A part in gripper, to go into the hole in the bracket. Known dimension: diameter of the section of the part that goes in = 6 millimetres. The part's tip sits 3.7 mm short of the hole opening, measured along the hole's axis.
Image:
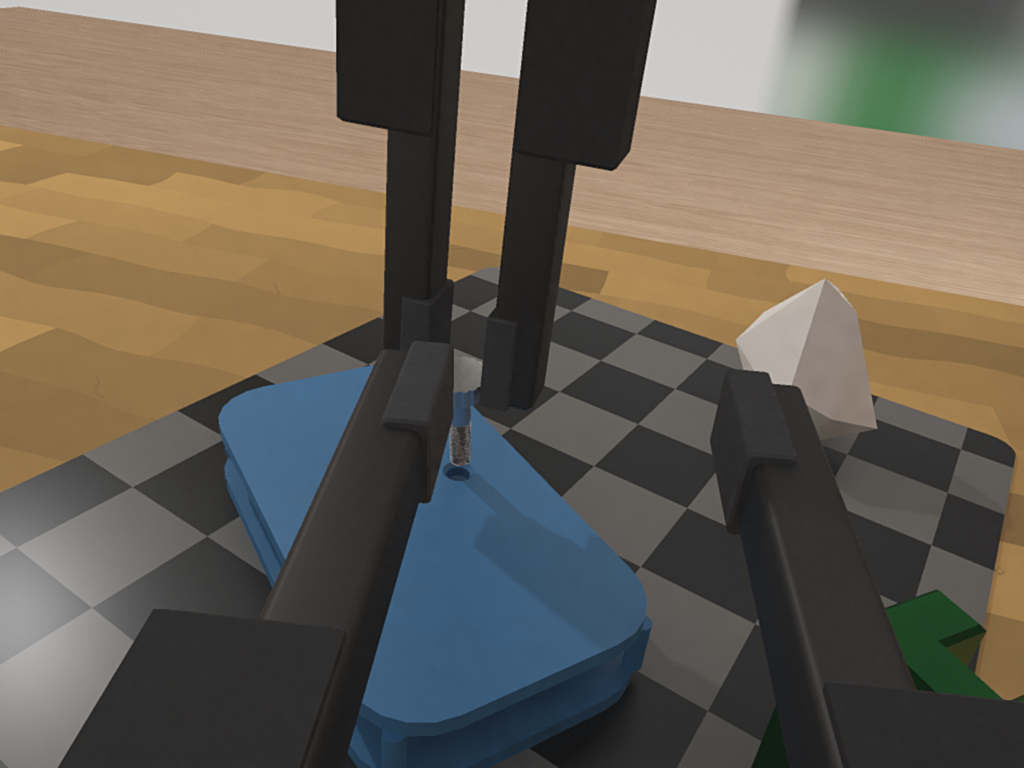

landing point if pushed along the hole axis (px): (459, 469)
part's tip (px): (460, 459)
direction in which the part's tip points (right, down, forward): [-0.04, 0.75, 0.66]
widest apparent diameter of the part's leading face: 20 px
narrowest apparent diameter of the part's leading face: 15 px
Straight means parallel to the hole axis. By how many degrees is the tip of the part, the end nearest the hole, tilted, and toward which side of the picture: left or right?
3° to the right
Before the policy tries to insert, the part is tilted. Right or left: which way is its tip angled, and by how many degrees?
Right, 3 degrees
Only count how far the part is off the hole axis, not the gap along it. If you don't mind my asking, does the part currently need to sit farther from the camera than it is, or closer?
closer
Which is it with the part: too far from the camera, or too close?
Too far from the camera, 0.8 mm.
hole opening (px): (458, 471)
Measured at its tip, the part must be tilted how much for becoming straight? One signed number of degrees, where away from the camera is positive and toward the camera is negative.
-11°
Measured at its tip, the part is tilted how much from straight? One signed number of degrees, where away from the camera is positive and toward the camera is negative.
+11°
